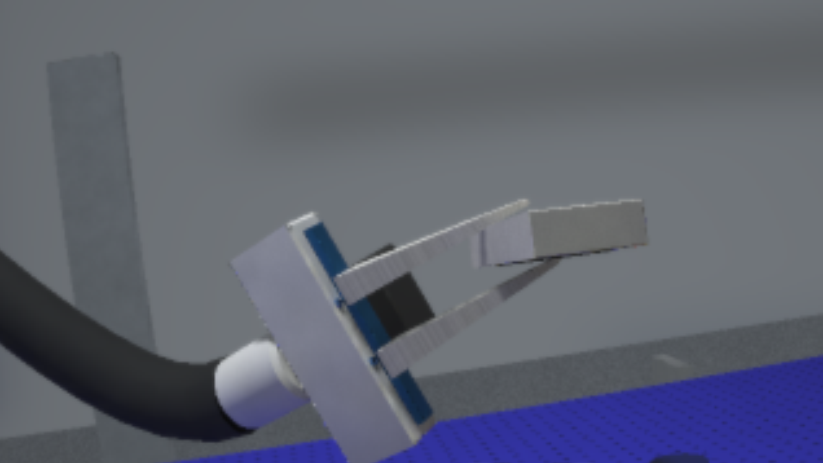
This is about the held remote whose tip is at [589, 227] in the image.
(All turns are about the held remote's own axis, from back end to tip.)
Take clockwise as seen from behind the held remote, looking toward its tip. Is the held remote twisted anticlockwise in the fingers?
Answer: Yes
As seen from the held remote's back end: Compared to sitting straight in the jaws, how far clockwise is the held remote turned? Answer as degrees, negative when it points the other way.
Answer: -23
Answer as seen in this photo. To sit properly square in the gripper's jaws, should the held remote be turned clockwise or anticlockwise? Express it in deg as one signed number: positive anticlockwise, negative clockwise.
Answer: 23
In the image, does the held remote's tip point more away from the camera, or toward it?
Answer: Toward
